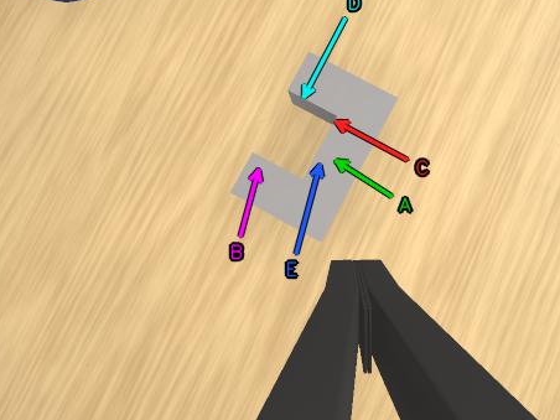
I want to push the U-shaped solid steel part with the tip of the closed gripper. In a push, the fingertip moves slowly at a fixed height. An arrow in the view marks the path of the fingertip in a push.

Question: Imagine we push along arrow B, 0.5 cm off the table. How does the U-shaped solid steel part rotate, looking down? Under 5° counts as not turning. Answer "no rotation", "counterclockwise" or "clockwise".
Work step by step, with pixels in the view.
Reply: The push goes from (240, 235) to (258, 170).
In the view, it goes mostly up.
The center of mass is at (321, 151).
The push's line passes left of the center of mass.
Pushing up, left of the center of mass, turns it clockwise.
Answer: clockwise
